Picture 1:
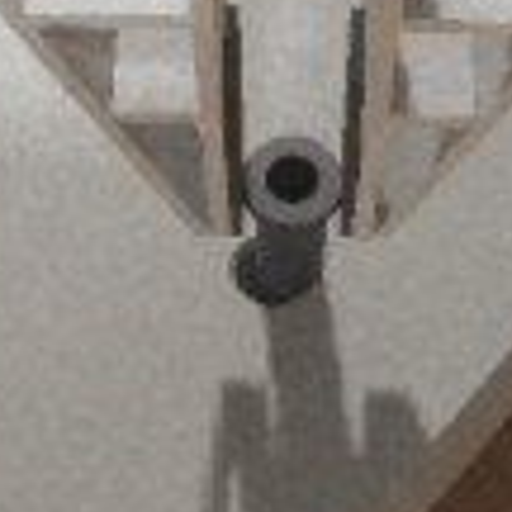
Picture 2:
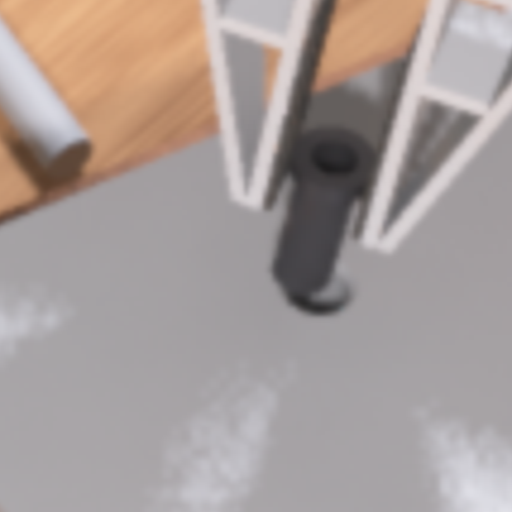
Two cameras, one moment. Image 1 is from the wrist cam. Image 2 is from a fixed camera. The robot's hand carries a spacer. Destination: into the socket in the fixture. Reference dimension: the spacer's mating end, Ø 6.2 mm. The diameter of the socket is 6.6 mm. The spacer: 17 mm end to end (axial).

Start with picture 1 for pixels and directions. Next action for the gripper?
Tilt the spacer's back end 3° away from the viewer, pivoting on its lower end. Move the spacer 0.0019 m to the left. Then push it straight in.
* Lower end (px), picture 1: [290, 264]
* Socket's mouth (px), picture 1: [270, 271]
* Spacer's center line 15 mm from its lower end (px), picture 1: [292, 188]
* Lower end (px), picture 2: [301, 272]
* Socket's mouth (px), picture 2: [317, 285]
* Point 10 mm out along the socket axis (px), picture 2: [332, 220]
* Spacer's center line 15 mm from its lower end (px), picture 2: [331, 170]
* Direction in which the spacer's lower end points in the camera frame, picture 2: [-0.04, 0.51, 0.86]
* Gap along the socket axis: 0.0013 m
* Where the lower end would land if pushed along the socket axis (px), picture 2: [300, 280]
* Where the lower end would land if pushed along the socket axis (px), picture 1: [290, 270]
